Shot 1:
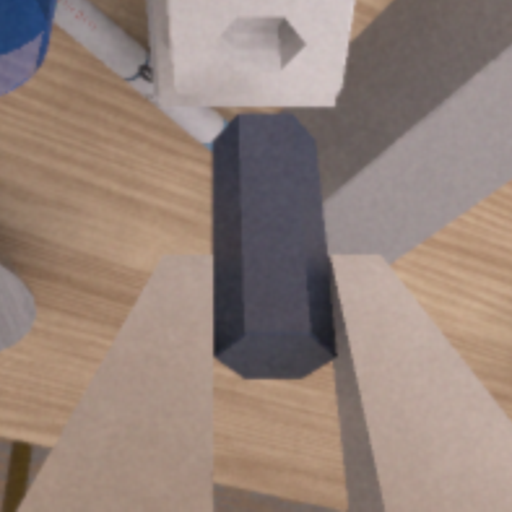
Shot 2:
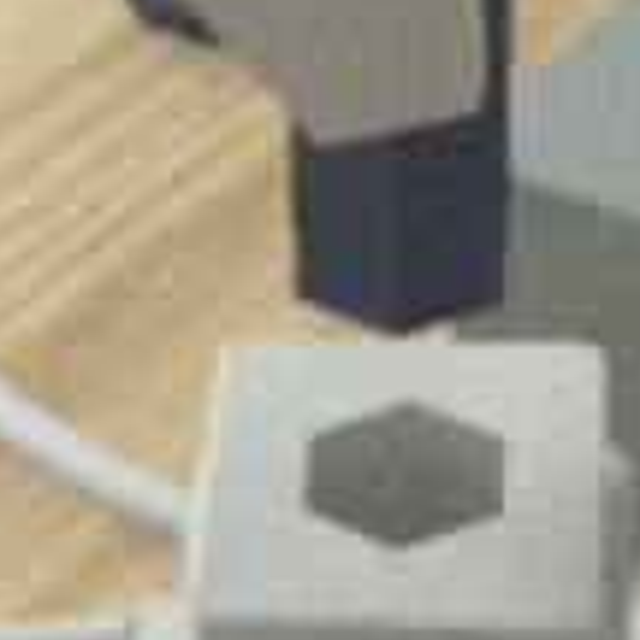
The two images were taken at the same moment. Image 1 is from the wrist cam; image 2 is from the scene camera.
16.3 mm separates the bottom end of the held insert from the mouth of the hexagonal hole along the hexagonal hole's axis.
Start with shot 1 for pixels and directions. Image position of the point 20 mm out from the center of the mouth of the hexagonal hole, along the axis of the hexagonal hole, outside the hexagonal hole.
[265, 162]

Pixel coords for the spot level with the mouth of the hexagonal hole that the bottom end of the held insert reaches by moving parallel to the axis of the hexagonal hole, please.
[258, 44]

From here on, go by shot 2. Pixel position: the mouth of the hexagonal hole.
[404, 473]

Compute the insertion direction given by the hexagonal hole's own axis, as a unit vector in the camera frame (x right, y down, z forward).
[0.03, 0.68, 0.73]

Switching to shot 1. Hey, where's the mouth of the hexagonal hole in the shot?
[259, 45]

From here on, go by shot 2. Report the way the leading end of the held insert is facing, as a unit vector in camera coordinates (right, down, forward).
[0.03, 0.68, 0.73]

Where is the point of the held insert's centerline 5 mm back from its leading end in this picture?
[401, 200]

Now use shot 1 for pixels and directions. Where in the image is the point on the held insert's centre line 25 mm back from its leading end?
[273, 329]

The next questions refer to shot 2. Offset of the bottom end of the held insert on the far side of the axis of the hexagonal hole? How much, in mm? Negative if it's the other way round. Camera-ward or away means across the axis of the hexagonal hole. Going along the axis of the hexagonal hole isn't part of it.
-0.1

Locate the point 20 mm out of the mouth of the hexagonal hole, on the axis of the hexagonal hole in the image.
[402, 217]

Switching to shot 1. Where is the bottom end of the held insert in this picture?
[263, 138]

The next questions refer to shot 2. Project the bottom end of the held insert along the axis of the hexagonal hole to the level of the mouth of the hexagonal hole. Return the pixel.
[403, 474]

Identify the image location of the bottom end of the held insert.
[402, 268]
